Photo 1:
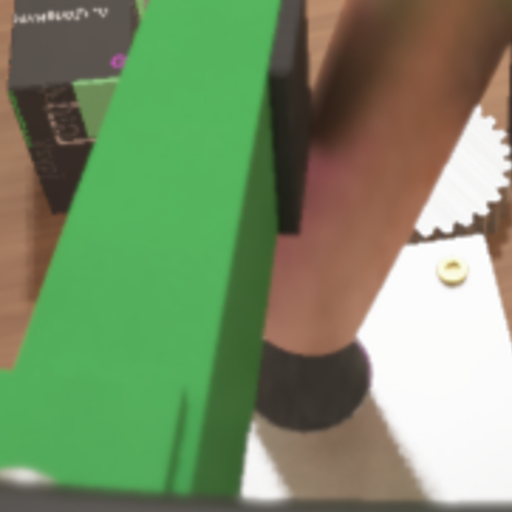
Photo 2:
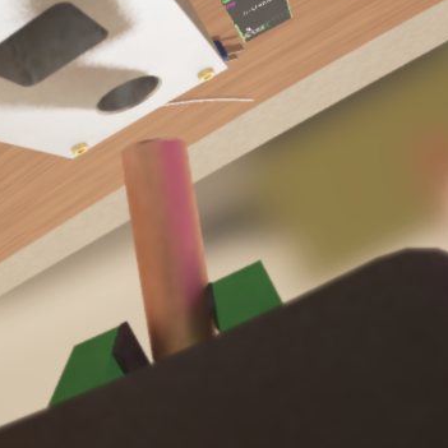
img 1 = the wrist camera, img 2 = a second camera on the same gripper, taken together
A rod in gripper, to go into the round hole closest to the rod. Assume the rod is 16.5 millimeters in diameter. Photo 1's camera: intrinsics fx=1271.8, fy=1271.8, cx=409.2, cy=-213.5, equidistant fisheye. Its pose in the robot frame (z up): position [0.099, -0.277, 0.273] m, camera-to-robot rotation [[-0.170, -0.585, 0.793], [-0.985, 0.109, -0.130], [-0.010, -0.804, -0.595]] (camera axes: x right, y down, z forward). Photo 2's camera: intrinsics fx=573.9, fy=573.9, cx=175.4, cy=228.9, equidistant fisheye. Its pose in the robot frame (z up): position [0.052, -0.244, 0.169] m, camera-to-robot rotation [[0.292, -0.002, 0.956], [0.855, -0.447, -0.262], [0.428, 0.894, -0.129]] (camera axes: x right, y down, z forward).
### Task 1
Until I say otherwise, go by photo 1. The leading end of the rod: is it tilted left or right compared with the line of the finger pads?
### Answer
left
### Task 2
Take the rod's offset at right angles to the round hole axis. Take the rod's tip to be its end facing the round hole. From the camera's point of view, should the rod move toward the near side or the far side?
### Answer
Toward the near side.
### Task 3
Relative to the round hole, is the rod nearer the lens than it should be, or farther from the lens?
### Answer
Farther
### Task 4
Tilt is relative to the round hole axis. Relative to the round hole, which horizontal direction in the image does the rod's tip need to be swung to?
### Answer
Right
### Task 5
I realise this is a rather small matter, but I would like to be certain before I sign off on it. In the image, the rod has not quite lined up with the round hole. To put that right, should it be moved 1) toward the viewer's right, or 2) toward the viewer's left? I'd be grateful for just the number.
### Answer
2
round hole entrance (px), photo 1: (306, 374)
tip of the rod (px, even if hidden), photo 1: (302, 303)
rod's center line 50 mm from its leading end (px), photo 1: (413, 51)
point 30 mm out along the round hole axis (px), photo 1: (287, 257)
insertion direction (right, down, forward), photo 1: [0.01, 0.80, 0.59]
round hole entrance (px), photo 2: (129, 95)
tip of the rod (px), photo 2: (153, 145)
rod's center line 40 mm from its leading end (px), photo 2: (178, 307)
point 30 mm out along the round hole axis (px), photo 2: (181, 203)
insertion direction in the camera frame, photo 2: [-0.43, -0.89, 0.13]
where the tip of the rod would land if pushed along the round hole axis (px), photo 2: (131, 100)
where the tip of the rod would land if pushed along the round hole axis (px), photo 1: (310, 350)
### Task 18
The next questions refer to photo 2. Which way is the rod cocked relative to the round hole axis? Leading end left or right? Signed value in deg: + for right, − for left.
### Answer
16.7
